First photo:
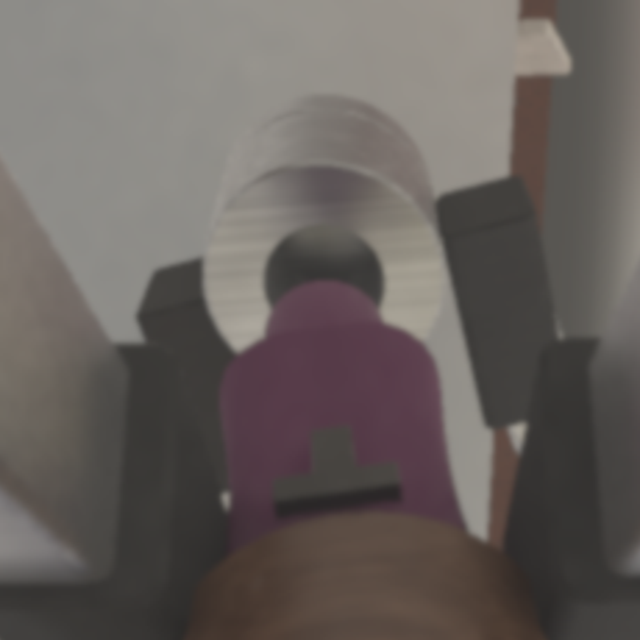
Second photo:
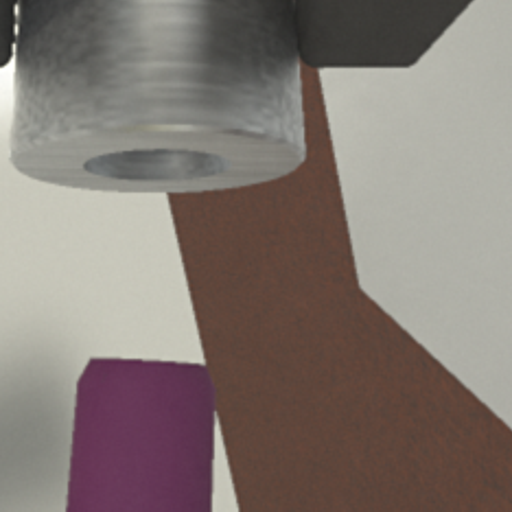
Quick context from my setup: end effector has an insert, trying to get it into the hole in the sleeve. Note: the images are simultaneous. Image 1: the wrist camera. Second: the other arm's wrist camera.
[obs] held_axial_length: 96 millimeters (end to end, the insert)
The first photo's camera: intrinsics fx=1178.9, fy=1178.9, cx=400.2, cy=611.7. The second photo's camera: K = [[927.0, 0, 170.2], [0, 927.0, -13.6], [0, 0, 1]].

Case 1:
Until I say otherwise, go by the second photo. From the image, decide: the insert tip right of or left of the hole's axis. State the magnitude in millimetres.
Left, 1 mm

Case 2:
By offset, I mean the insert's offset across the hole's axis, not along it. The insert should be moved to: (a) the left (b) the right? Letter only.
b

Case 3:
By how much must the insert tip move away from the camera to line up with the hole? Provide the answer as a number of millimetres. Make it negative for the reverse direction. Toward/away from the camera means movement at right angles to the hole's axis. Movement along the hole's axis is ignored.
-2

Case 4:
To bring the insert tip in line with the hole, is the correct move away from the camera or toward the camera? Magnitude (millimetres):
Toward, 2 mm

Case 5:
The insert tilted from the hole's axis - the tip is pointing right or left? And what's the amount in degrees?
Right, 4 degrees
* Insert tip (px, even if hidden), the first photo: (324, 330)
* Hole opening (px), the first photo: (324, 284)
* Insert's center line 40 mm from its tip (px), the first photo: (352, 580)
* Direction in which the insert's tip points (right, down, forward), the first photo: [-0.10, -0.62, 0.78]
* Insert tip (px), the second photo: (148, 361)
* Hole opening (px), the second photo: (157, 166)
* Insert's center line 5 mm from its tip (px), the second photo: (144, 426)
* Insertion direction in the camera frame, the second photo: [-0.01, -0.92, 0.39]
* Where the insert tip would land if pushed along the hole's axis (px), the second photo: (147, 171)
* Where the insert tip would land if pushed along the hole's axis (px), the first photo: (327, 263)
